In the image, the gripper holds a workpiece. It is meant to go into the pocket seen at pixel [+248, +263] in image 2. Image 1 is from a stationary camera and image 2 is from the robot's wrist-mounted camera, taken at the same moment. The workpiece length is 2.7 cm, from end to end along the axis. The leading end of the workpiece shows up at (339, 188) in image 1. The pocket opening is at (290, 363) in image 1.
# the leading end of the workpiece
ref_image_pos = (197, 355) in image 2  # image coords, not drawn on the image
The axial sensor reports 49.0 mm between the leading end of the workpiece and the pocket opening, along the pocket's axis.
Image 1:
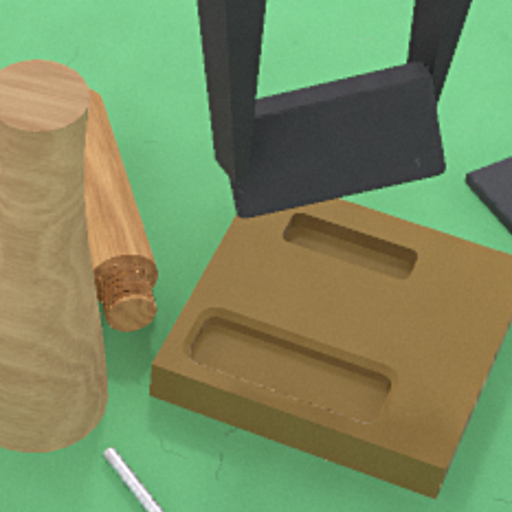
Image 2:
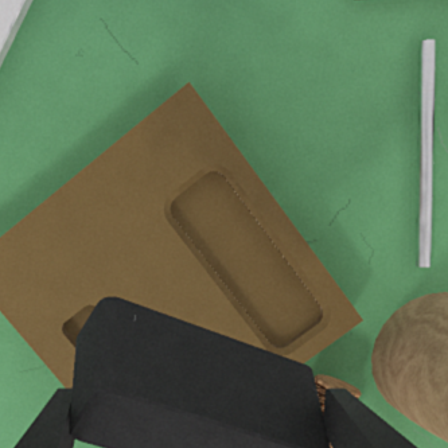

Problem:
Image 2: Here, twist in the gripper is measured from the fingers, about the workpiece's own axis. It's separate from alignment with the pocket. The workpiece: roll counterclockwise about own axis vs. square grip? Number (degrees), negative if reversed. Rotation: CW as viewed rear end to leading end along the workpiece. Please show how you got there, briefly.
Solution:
Across its leading end, its midline runs from (89, 318) to (294, 388)
Square in the fingers, that would run from (80, 355) to (314, 354)
So it's rolled about 27° clockwise
Answer: -27

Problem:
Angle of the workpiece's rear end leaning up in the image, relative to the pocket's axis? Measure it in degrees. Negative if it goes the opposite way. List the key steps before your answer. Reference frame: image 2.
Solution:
Leading end at (197, 355)
20 mm back along its center line: (203, 422)
If it were straight, that would be at (203, 380)
The difference has a component of 46.3 px down in the image
At about 4.37 px/mm, that's 46.3 / 4.37 = 10.6 mm
Its rear end leans asin(10.6 / 20) = 32° that way, so its leading end points up in the image
Answer: -32

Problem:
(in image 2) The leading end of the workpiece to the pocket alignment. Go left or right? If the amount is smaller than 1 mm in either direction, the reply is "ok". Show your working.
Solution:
Leading end at (197, 355), pocket at (248, 263)
Gap along the axis ≈ 49.0 mm
Pushed straight in, it lands at (187, 312)
Its miss has a component of 59.8 px left
Scale that way ≈ 3.26 px/mm
Offset = 59.8 / 3.26 = 18.3 mm
Answer: right

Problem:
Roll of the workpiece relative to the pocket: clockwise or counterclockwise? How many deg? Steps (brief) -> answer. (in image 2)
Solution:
Across its leading end, its midline runs from (89, 318) to (294, 388)
Matched to the pocket, that would run from (122, 287) to (259, 411)
So it's rolled about 25° counterclockwise
Answer: counterclockwise, 25°

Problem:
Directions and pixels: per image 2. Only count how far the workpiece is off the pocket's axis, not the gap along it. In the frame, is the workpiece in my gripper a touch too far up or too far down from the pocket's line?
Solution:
down
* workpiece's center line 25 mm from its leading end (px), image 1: (322, 100)
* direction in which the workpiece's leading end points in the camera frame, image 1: [0.25, 0.87, 0.43]
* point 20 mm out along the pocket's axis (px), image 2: (258, 273)
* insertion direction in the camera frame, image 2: [0.01, -0.24, 0.97]
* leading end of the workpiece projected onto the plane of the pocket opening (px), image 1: (315, 306)

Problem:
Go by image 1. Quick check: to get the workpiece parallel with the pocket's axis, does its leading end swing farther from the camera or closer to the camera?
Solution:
farther

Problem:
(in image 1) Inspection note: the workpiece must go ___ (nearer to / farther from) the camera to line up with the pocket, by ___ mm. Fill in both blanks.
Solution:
Nearer to, 23.6 mm
